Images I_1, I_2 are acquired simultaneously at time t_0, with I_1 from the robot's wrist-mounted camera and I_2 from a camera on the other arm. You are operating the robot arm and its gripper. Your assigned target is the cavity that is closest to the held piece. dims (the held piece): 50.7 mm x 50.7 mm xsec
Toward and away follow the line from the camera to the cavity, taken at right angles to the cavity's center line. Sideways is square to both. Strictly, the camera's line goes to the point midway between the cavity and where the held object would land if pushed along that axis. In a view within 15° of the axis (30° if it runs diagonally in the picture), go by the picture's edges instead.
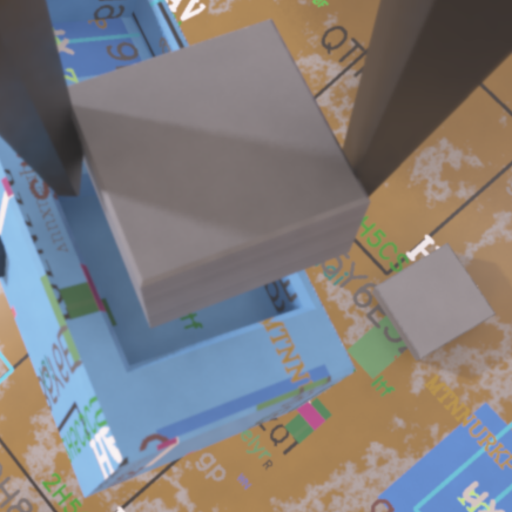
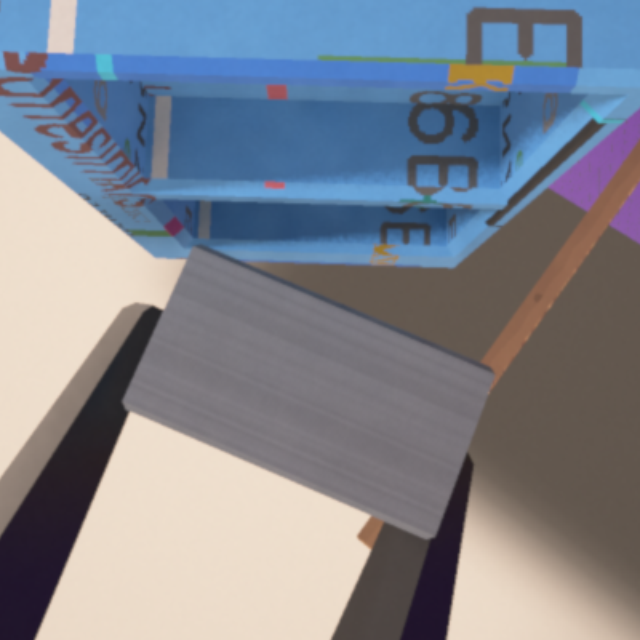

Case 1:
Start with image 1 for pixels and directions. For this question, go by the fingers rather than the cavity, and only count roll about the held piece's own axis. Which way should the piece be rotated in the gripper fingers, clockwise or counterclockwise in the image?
Clockwise
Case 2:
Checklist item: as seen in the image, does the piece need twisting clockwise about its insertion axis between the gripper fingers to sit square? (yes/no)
Yes
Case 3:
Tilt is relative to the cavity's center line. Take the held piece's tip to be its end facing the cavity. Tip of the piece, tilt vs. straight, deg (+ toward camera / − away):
-15°
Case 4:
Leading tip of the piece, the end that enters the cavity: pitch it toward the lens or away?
Toward the lens
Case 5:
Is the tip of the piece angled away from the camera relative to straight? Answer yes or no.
yes
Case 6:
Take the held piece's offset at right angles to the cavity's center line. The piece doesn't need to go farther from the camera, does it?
No, it doesn't.
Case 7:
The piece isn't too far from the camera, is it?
Yes, it is.
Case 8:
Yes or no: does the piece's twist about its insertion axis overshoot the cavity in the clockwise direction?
Yes
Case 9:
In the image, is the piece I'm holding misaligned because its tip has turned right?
Yes
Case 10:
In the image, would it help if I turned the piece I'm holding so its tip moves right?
No
